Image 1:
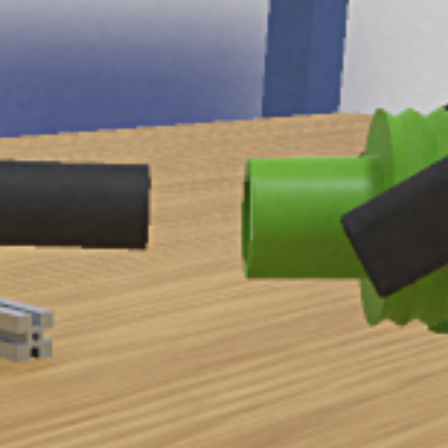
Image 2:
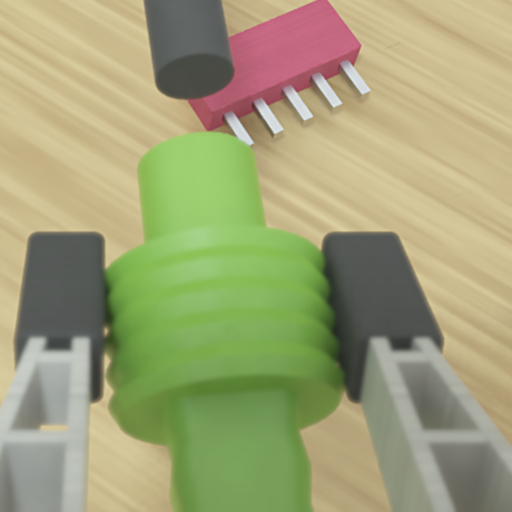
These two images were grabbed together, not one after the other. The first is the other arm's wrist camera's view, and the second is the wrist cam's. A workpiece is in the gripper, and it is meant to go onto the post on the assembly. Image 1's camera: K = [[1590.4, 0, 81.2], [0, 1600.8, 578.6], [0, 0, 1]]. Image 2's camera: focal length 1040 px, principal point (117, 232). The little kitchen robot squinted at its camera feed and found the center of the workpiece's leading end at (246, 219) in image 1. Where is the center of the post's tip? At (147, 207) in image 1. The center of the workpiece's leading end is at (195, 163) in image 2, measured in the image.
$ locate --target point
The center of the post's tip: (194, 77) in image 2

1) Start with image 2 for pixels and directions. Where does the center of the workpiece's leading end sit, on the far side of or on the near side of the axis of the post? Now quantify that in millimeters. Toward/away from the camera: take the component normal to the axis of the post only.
far side, 0.6 mm
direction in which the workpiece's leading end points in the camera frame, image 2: [-0.08, -0.88, 0.47]

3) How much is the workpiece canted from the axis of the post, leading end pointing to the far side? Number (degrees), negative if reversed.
2

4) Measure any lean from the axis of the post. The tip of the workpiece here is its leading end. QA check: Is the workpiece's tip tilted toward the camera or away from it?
The tip is tilted 2° away from the camera.
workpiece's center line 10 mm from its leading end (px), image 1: (320, 218)
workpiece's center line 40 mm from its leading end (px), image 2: (234, 451)
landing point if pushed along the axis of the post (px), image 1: (147, 215)

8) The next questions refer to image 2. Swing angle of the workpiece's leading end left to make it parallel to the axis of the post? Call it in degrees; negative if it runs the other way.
1
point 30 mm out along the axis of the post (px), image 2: (226, 271)
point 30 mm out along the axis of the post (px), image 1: (365, 214)
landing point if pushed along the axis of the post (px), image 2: (182, 81)

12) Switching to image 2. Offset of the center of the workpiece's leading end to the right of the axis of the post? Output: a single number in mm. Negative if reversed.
-1.8

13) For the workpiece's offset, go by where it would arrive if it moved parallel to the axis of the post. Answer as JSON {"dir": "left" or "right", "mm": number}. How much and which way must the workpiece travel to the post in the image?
{"dir": "right", "mm": 1.8}
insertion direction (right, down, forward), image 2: [-0.10, -0.89, 0.44]

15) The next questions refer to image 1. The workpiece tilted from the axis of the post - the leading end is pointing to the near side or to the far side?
far side

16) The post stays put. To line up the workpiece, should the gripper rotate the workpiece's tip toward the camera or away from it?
Rotate the tip 2° toward the camera.
